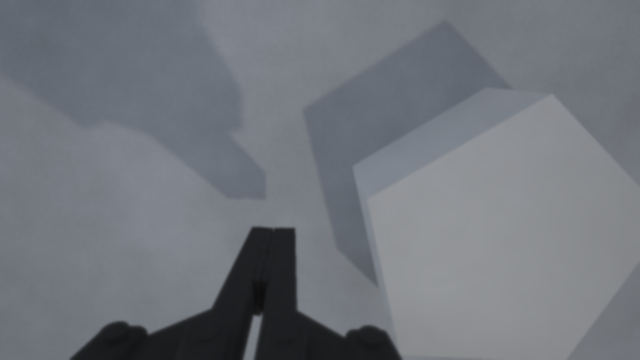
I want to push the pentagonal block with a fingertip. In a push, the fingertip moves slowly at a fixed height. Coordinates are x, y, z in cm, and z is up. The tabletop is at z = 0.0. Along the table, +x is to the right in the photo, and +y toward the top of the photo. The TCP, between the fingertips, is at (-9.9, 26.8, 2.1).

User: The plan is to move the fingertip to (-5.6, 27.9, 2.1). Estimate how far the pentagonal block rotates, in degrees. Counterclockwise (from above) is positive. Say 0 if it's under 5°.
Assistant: -15
